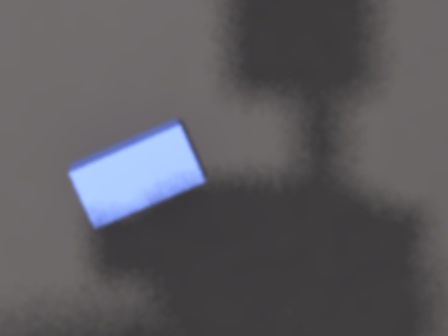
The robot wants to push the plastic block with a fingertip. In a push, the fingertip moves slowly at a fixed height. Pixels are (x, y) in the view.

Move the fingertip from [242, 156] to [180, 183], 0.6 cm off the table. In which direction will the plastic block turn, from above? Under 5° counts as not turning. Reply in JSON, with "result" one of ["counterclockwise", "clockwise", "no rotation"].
{"result": "clockwise"}
